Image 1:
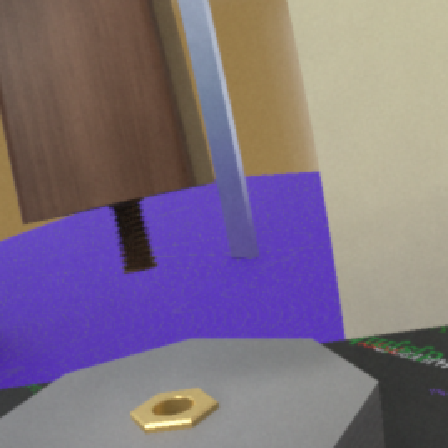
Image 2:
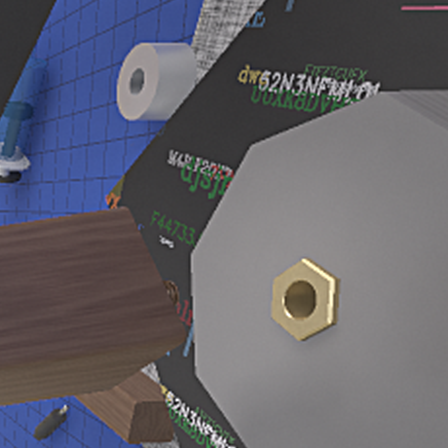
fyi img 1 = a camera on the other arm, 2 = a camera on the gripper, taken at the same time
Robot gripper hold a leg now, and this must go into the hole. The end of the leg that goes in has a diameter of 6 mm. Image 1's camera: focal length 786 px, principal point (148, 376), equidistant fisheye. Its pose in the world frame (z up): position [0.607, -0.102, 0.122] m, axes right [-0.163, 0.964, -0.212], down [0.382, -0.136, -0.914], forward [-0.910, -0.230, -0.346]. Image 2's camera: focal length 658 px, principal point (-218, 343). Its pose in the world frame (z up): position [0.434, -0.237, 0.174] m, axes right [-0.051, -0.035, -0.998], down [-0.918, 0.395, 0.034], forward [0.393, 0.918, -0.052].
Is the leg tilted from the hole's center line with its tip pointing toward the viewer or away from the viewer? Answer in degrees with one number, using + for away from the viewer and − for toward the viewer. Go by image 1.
-8
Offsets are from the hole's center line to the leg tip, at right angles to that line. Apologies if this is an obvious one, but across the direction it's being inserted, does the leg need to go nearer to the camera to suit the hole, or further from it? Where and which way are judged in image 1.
further
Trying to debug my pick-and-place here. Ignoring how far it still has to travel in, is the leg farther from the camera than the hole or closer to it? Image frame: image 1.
Closer
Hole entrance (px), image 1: (173, 405)
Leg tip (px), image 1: (140, 270)
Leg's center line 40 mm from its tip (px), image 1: (86, 28)
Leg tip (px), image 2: (168, 294)
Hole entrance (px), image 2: (299, 300)
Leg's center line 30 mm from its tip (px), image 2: (20, 317)
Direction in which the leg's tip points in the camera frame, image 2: [0.98, -0.15, 0.13]
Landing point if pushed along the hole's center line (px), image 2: (294, 291)
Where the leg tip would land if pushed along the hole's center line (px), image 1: (172, 410)
